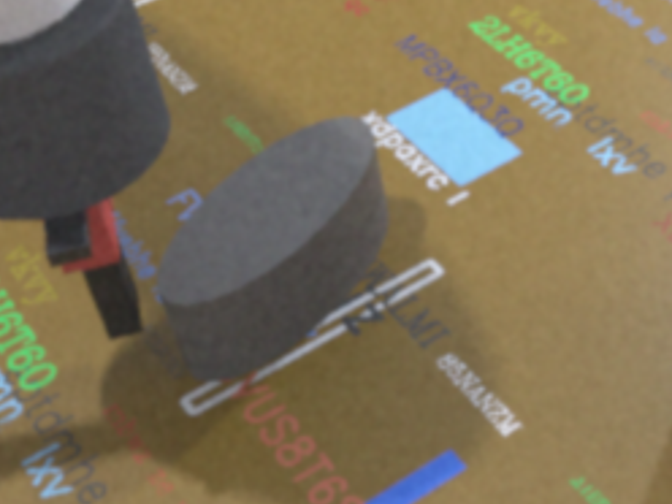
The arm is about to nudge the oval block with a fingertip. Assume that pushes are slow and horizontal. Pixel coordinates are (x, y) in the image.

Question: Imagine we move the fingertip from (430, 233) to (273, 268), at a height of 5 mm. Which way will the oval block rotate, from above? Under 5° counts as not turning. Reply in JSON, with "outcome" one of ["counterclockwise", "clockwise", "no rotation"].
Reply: {"outcome": "counterclockwise"}
